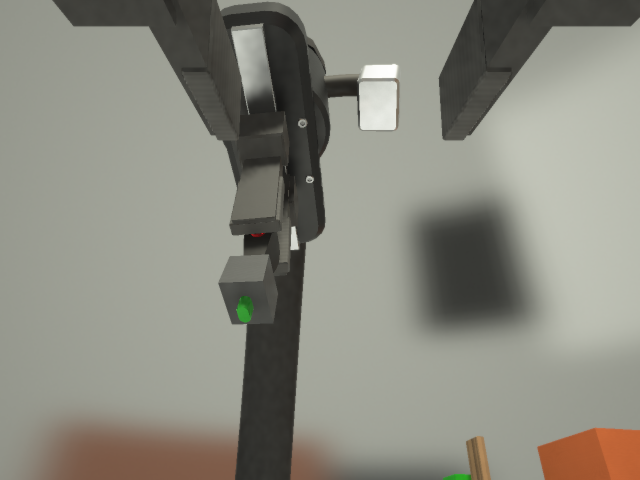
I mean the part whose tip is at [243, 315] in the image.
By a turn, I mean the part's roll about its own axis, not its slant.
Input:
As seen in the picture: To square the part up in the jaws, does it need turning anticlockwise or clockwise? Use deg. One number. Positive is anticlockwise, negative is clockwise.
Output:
-1
